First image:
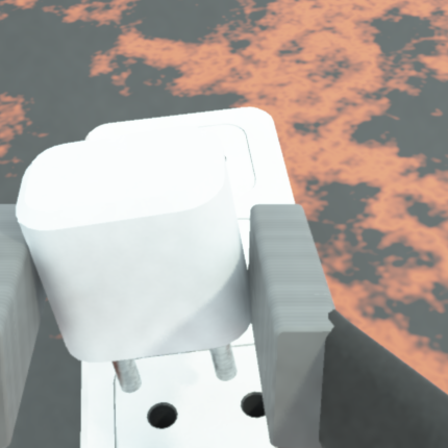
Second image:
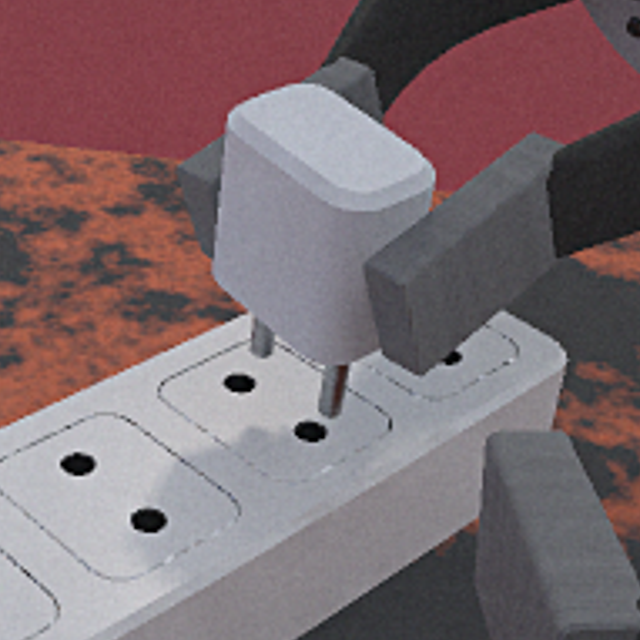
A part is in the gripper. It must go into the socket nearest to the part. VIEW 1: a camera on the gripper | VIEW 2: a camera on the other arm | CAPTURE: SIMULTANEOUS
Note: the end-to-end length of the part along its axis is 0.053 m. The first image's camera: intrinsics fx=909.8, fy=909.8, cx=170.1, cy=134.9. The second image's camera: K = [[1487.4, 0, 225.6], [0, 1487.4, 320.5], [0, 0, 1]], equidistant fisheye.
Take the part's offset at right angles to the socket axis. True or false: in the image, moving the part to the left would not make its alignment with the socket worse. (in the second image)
True
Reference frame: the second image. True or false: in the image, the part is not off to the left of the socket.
True
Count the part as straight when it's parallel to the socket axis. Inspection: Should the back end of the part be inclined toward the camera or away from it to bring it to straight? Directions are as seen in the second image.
The back end should be inclined 6° away from the camera.
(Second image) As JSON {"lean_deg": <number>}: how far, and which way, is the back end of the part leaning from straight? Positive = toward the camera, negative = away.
{"lean_deg": 6}
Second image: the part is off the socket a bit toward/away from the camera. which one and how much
toward, 4.2 mm
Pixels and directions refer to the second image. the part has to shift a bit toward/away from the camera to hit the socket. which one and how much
away, 4.2 mm
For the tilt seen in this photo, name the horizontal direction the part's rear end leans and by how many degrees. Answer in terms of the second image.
Right, 2°
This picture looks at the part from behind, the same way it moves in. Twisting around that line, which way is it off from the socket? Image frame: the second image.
Clockwise.
